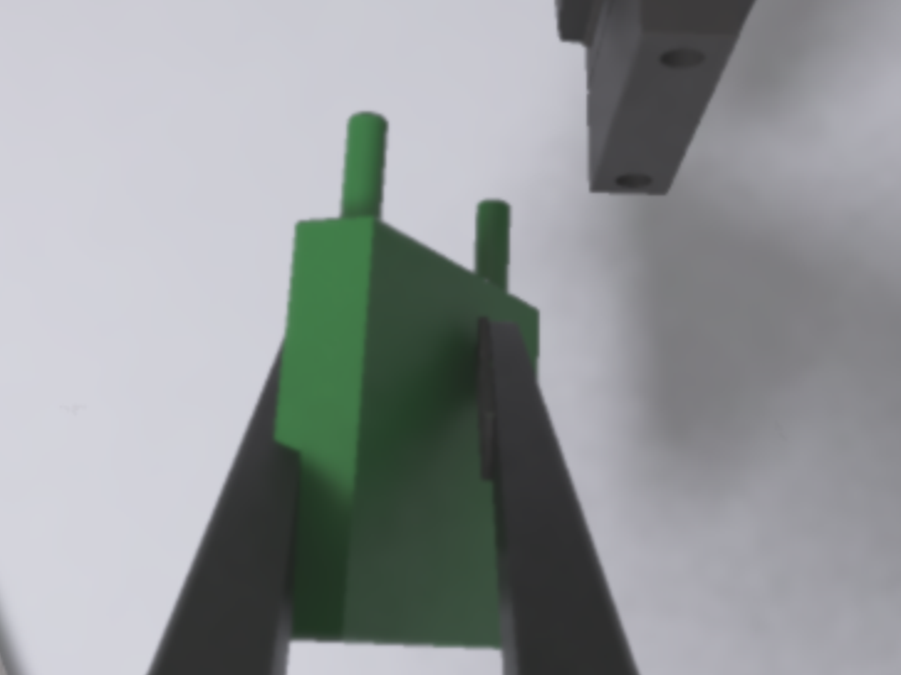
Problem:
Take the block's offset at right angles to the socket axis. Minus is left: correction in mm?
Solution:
29.1 mm
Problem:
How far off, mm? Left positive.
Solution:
29.1 mm
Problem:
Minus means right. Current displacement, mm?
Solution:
29.1 mm
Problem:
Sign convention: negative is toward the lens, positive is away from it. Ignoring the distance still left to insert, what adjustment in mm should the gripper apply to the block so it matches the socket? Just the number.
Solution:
-9.3
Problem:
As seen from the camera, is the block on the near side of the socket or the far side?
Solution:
far
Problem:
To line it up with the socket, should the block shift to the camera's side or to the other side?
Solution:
the camera's side
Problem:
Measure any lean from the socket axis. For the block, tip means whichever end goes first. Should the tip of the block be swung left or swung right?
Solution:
It should be swung left.
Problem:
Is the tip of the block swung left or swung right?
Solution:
It's swung right.
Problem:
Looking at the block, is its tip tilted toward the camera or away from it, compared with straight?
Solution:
toward
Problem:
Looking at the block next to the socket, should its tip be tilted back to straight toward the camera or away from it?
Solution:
Its tip should be tilted back away from the camera.
